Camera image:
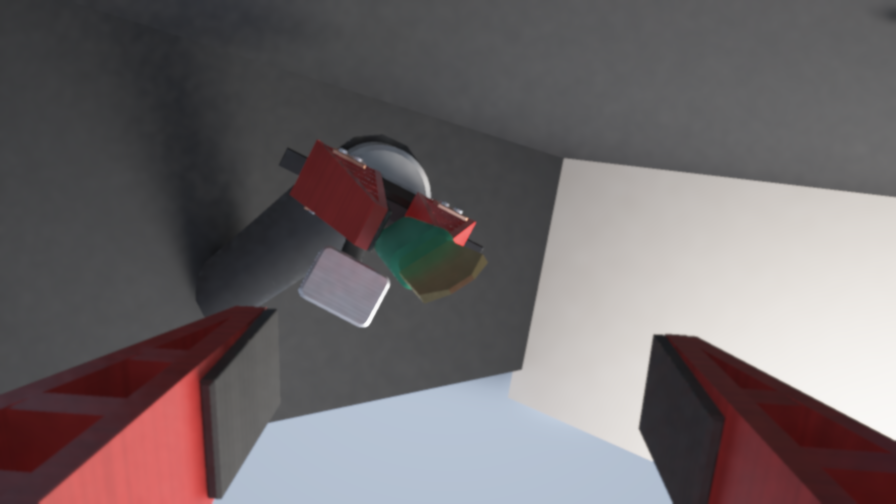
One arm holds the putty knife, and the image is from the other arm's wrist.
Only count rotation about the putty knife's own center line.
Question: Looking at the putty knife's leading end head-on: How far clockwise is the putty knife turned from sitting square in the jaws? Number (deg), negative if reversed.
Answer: 32
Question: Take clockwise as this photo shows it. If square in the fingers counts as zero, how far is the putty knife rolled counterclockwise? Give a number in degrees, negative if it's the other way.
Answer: -32
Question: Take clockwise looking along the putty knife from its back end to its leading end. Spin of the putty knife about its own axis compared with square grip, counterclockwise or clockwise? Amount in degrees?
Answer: 32 degrees counterclockwise
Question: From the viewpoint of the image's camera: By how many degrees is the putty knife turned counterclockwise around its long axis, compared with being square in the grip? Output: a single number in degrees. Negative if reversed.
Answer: -32
